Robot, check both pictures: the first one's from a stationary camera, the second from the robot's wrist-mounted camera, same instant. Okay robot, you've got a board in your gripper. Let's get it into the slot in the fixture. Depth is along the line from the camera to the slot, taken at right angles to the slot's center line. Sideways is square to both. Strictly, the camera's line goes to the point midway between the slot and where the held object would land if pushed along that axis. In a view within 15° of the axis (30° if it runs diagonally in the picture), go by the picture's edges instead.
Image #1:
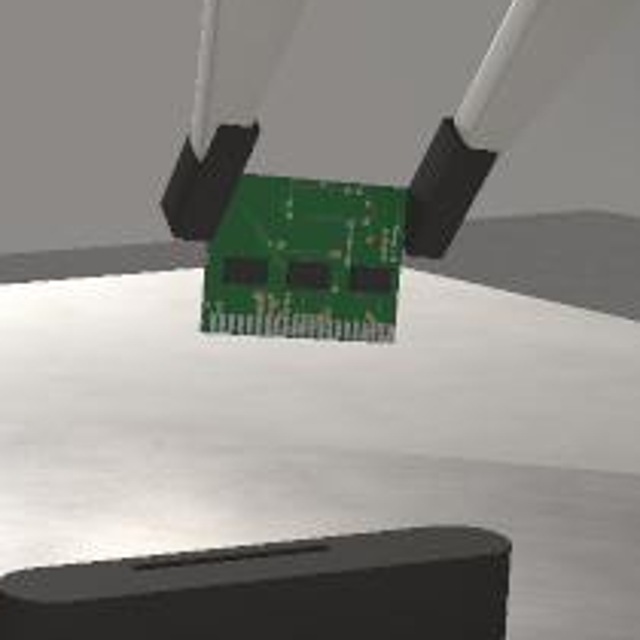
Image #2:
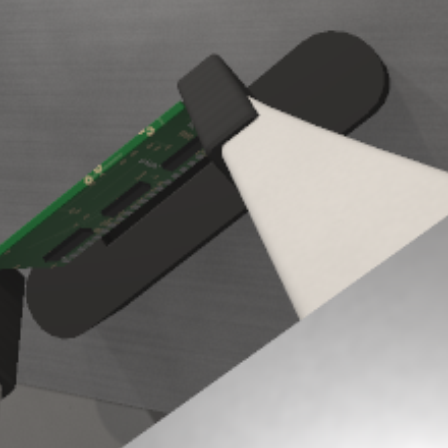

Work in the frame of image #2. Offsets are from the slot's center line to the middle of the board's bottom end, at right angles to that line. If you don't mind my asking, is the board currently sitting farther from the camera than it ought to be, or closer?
closer

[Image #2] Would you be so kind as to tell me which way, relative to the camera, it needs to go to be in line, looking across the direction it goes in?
Away from the camera

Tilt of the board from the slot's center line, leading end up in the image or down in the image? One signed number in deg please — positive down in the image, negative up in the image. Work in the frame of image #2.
8.5

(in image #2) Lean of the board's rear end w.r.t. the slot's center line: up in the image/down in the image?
up

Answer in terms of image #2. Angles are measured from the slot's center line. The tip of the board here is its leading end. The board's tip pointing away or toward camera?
away

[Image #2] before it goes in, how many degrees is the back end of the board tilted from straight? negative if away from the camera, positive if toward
+3.5°
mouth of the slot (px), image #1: [233, 557]
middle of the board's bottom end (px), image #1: [298, 338]
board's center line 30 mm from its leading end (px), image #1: [311, 187]
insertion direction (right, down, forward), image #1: [-0.01, 0.97, 0.26]
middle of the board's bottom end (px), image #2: [143, 199]
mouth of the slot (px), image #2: [164, 191]
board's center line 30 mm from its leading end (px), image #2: [82, 188]
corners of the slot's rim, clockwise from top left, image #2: [99, 236], [226, 132], [234, 142], [106, 246]
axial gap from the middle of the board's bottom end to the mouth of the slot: 46.4 mm
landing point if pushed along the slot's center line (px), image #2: [206, 181]
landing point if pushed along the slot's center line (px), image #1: [289, 558]
